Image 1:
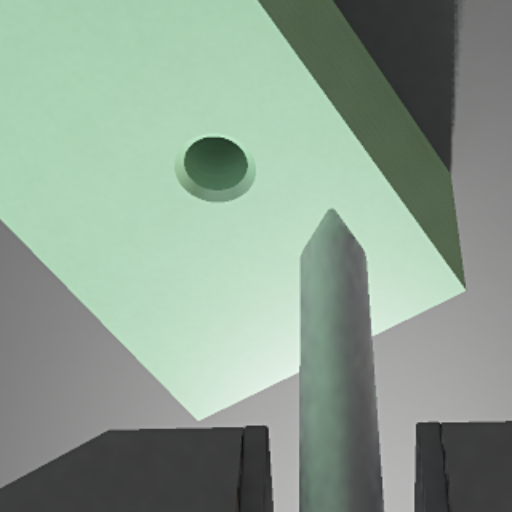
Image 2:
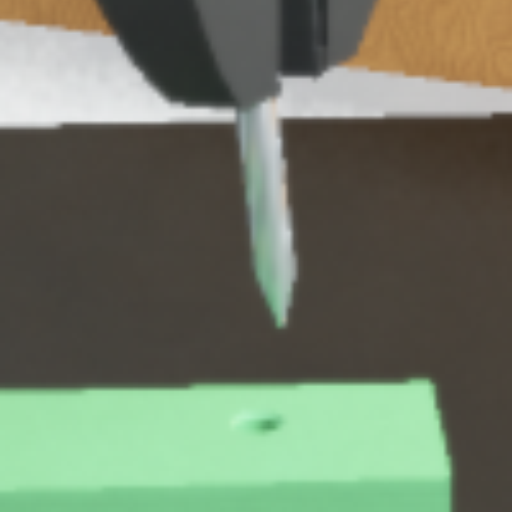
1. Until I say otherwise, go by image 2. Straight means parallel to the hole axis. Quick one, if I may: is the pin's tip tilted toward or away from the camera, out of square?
Toward
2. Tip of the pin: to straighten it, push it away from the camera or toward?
Away
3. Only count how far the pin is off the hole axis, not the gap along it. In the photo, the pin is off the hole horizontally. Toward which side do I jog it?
The left side
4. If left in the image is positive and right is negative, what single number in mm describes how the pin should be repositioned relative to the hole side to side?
+3.7 mm
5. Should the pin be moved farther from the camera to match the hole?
No
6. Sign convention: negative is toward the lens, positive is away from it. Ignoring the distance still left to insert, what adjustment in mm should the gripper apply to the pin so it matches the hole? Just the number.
-9.8
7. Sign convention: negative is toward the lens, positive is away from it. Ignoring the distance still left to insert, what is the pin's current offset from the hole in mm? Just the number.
9.8
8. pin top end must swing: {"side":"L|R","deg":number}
{"side":"R","deg":4.4}
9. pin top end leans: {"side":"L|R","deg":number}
{"side":"L","deg":4.4}
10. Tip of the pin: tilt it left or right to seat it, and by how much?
Left by 4.4°
